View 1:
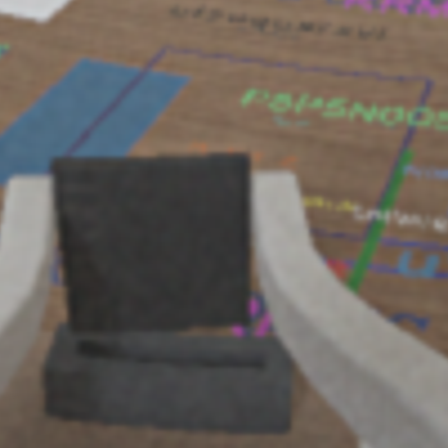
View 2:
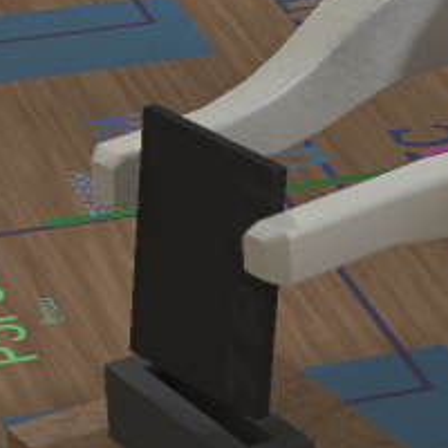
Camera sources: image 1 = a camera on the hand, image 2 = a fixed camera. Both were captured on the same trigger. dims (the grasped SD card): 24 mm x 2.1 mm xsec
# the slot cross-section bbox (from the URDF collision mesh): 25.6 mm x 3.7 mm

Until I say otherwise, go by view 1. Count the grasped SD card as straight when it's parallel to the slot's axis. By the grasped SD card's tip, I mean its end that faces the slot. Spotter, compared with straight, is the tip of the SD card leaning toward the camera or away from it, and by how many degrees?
Away from the camera, 7.2°
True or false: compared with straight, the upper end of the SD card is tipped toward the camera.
True
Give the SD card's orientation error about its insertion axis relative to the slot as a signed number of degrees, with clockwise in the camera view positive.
-8.6°
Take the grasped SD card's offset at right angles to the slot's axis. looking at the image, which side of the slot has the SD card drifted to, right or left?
left
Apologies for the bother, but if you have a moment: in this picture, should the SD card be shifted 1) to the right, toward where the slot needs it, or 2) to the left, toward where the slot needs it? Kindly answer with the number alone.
1
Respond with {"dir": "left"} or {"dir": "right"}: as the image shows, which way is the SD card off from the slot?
{"dir": "left"}
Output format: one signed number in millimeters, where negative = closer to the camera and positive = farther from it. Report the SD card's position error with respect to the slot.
2
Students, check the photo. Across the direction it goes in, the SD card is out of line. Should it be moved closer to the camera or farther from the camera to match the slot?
Closer
